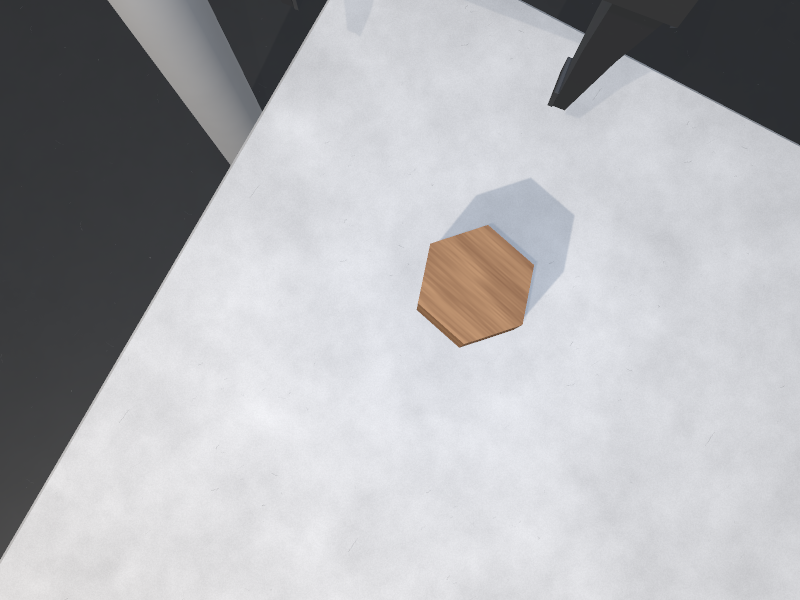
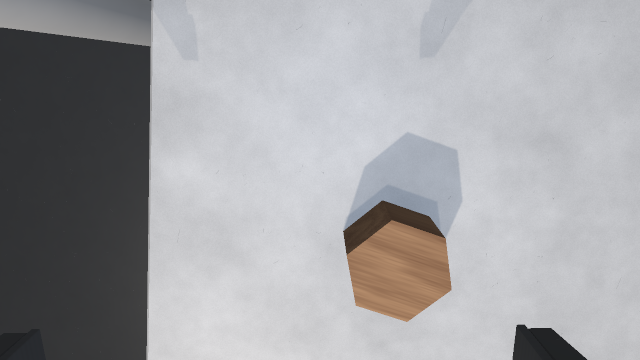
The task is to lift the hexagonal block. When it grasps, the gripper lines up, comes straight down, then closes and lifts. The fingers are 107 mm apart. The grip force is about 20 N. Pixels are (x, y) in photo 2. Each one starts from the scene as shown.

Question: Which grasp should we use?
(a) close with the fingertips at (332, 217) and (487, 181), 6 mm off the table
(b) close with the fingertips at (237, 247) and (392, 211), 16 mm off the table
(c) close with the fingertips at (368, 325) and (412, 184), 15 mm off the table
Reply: (c)
